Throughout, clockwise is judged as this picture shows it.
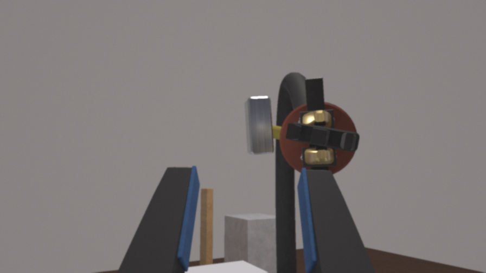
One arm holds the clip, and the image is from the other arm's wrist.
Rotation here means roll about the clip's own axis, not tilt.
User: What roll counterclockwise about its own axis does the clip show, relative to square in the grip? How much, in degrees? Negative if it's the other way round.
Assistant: -14
